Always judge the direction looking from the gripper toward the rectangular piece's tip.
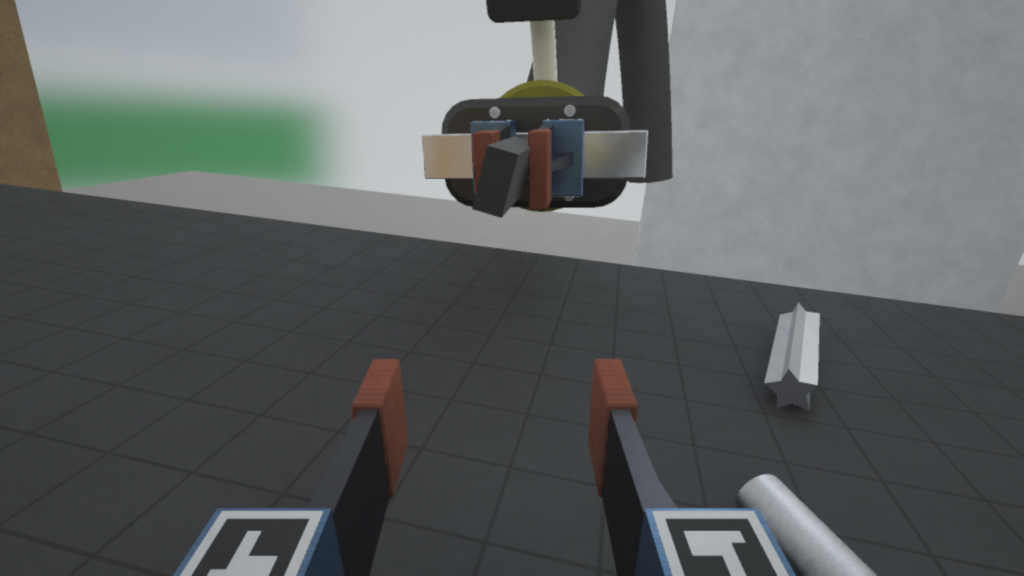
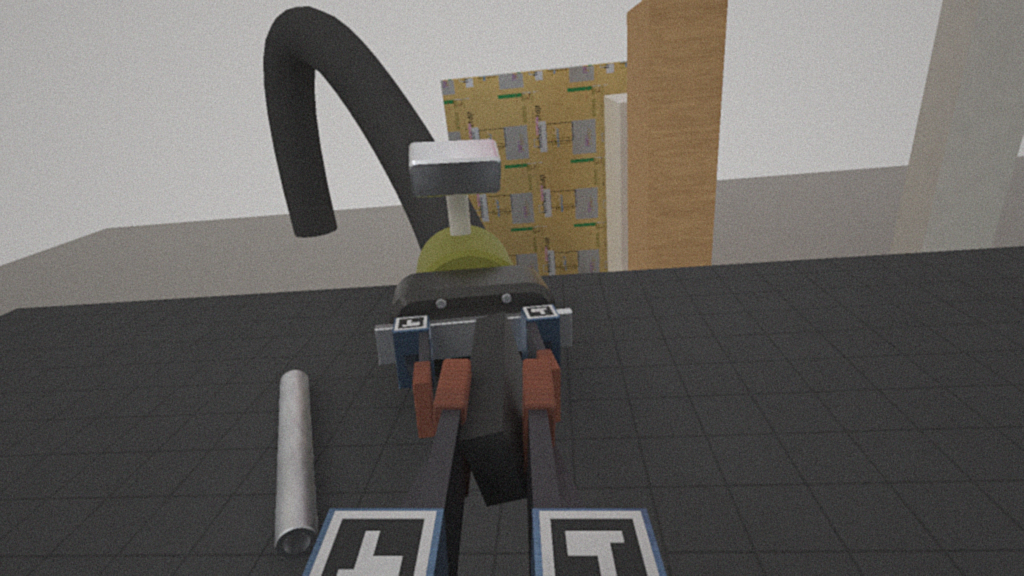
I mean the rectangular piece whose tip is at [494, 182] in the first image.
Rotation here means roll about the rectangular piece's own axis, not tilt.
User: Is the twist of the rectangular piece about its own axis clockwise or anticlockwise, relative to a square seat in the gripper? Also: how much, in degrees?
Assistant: Anticlockwise, 16°
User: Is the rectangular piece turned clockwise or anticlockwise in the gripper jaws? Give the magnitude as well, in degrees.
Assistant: Anticlockwise, 16°
